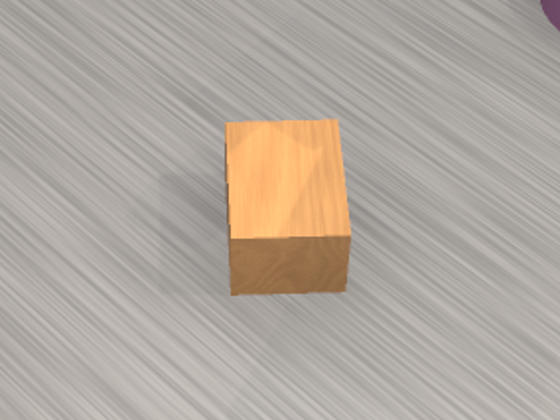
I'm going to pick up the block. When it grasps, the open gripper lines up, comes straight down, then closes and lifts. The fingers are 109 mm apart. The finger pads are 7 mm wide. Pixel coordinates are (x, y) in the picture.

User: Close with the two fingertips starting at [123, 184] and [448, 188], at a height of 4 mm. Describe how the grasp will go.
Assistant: It's held firmly, and lifts cleanly.
